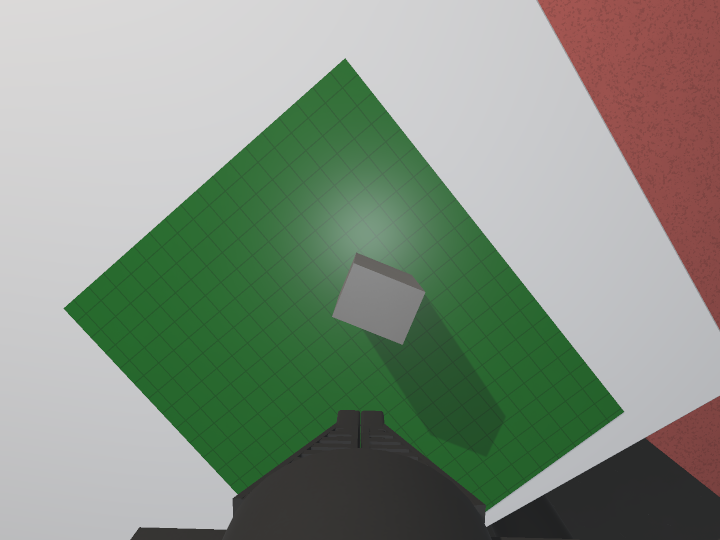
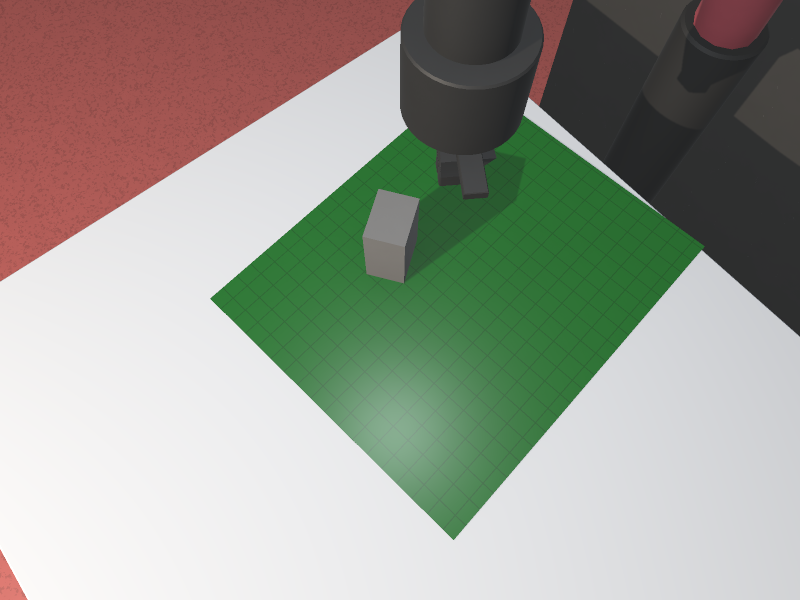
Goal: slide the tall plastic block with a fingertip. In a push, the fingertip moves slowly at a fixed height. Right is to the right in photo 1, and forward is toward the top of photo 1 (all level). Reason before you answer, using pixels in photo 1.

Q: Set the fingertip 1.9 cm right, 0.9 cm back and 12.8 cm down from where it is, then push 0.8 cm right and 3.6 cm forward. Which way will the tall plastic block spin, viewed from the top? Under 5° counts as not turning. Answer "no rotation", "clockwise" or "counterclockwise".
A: Center of mass: (376, 293)
Path: (388, 352) to (399, 305)
Looking along the push, its line passes 2.0 cm right of the center of mass.
Pushing on the right turns it counterclockwise.
Answer: counterclockwise
